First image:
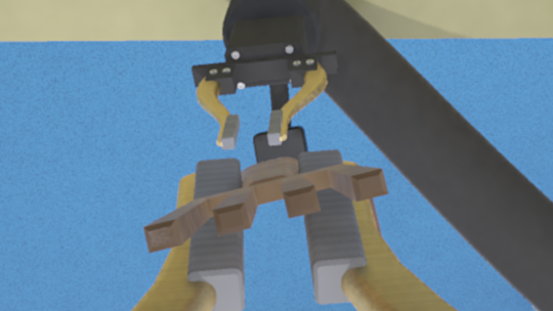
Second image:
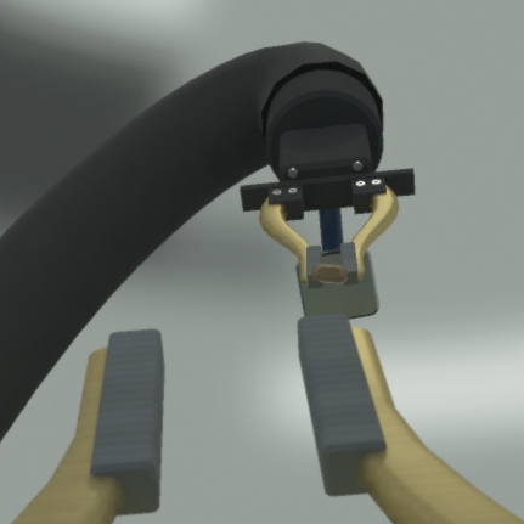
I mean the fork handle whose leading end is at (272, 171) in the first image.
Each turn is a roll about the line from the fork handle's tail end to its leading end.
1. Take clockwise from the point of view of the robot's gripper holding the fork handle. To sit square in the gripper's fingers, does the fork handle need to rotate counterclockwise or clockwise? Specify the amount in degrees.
9 deg clockwise

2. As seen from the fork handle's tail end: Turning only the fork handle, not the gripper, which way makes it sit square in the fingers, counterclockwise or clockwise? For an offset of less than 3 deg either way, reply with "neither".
clockwise

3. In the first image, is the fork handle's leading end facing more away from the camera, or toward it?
away

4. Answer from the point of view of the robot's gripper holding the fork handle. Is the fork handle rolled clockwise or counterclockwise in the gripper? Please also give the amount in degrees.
9 deg counterclockwise

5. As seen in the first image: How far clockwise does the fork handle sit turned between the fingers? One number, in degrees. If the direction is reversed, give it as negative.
-9

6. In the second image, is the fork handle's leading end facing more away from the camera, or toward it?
toward
